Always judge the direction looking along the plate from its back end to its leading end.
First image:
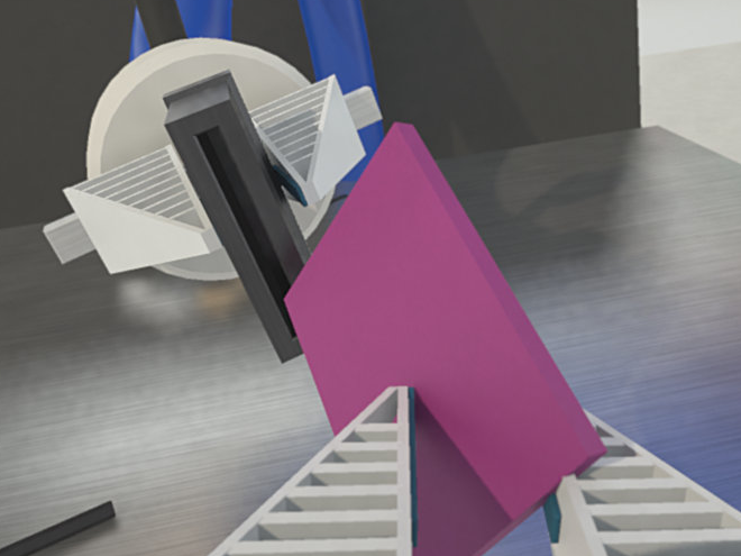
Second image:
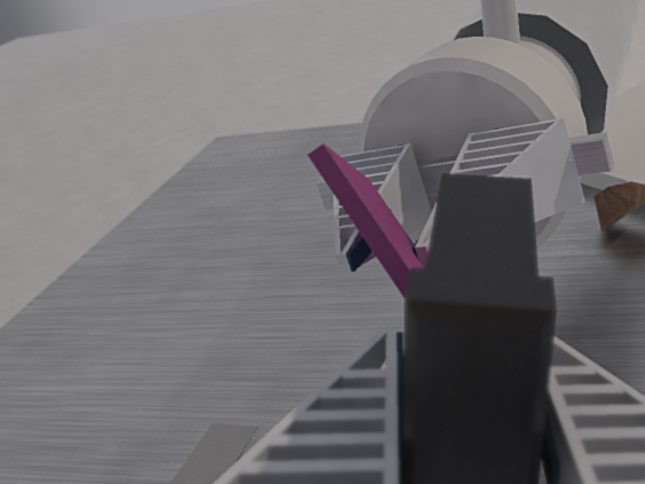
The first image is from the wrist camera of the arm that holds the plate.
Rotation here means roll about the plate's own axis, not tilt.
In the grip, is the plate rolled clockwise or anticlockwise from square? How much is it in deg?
Clockwise, 31 deg

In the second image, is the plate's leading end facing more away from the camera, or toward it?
Toward
